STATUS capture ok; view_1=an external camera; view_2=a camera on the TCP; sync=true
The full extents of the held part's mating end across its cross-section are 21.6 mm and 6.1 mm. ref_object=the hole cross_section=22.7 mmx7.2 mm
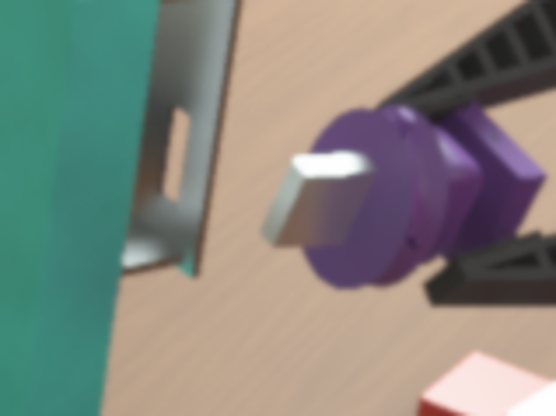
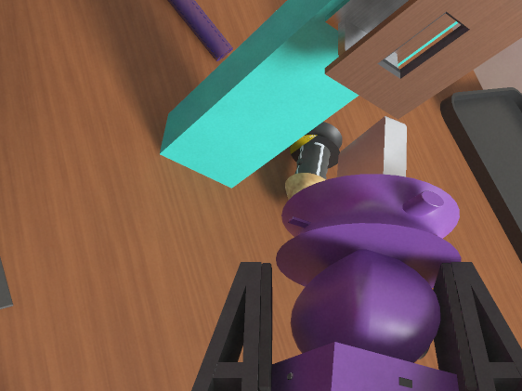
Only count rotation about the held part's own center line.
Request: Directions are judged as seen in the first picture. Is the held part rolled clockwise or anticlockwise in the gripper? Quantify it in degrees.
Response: Anticlockwise, 27 degrees
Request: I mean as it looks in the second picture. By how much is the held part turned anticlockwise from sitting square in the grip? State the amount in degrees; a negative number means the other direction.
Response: -27
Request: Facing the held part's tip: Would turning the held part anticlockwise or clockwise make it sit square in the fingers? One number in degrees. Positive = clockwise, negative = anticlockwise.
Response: +27
